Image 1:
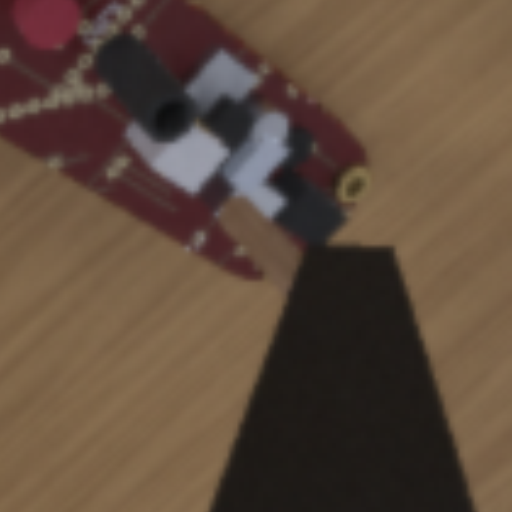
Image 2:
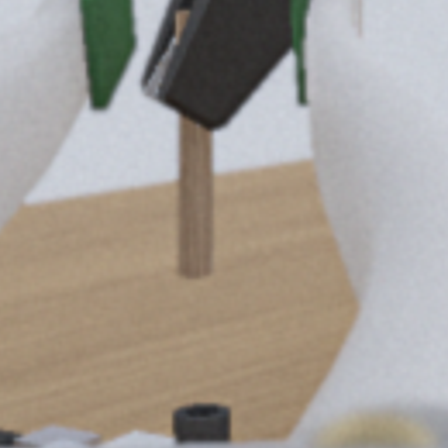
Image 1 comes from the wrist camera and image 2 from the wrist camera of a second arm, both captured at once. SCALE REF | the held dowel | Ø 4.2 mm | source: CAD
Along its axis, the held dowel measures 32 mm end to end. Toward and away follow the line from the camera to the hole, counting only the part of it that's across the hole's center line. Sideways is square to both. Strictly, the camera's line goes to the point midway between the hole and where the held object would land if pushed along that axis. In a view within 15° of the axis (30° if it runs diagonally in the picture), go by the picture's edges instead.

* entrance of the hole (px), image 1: (171, 117)
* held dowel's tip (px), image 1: (235, 212)
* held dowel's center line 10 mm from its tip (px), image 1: (280, 260)
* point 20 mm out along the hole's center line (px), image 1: (252, 213)
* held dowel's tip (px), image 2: (195, 273)
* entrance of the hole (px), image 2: (201, 411)
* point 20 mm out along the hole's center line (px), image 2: (198, 245)
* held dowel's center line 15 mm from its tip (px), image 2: (194, 151)
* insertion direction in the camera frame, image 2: [0.01, 1.00, 0.08]
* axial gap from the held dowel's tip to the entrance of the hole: 16 mm
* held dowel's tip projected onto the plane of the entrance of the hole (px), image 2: (197, 405)
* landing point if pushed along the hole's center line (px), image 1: (172, 136)
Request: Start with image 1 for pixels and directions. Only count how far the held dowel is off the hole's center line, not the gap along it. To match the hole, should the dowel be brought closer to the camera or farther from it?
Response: Closer
